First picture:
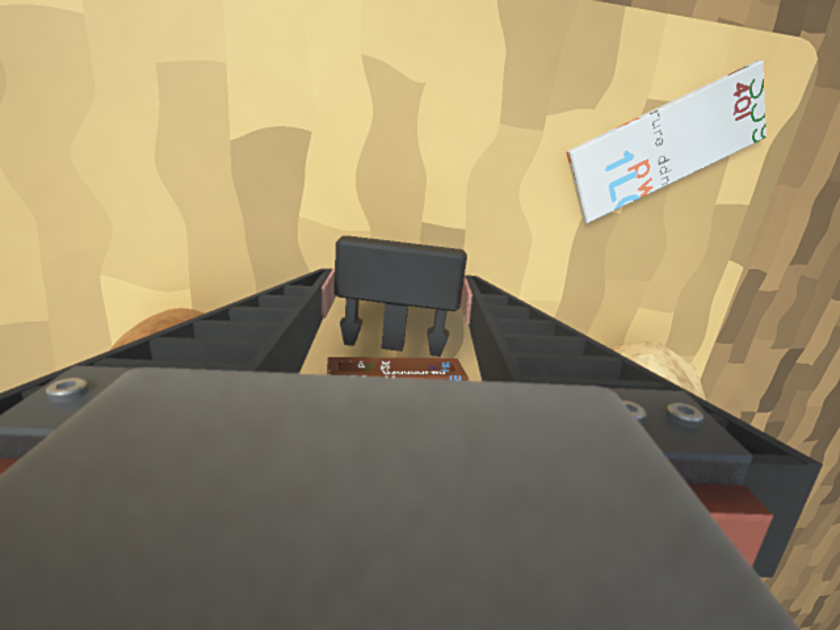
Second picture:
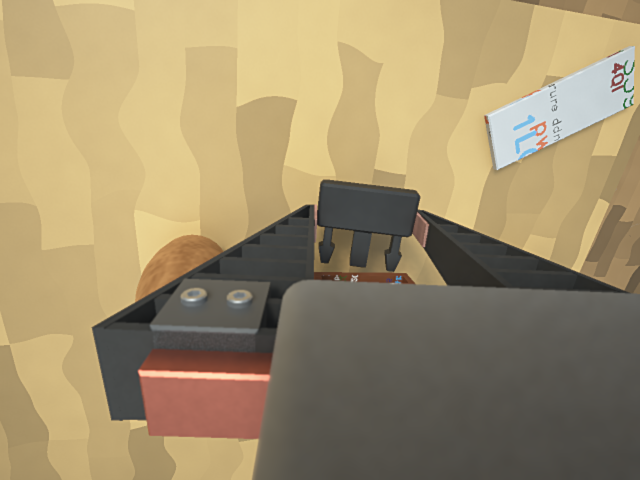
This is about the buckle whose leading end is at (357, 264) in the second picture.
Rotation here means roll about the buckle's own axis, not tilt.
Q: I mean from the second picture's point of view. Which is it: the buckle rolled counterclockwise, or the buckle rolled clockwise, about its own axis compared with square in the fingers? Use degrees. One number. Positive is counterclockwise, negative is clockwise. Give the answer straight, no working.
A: -4

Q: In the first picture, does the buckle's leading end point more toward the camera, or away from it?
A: away
